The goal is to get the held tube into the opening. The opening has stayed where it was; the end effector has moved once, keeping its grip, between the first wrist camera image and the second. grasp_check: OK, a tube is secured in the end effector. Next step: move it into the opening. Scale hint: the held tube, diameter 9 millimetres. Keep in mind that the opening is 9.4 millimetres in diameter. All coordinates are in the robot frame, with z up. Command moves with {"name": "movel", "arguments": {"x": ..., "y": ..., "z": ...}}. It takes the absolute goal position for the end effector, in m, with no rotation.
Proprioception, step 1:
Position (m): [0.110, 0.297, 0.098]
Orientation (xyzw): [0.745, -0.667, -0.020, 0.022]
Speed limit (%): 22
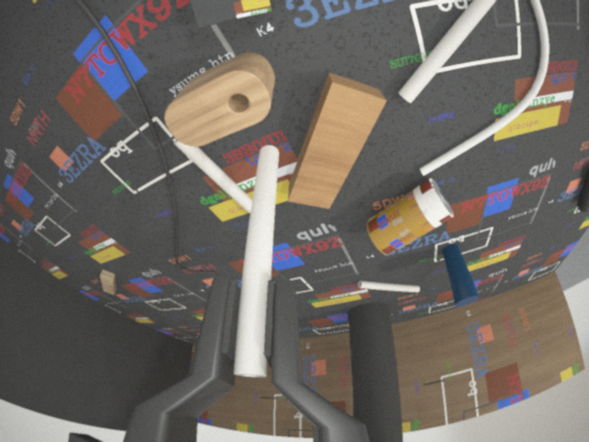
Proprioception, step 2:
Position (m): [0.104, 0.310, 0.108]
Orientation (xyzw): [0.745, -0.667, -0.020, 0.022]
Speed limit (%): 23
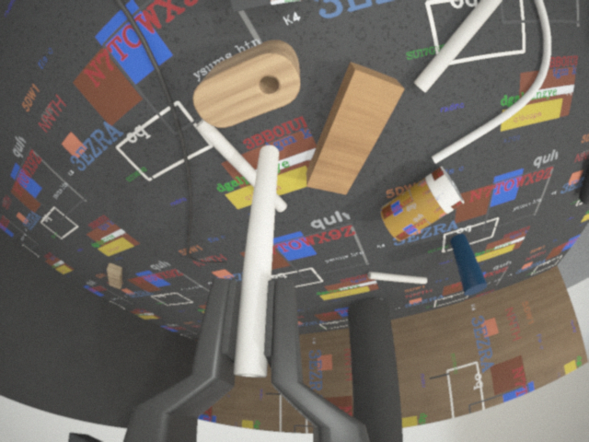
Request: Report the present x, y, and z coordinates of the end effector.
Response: [0.104, 0.310, 0.108]
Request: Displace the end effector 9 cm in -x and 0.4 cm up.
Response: {"name": "movel", "arguments": {"x": 0.014, "y": 0.310, "z": 0.112}}
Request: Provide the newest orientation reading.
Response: [0.745, -0.667, -0.020, 0.022]
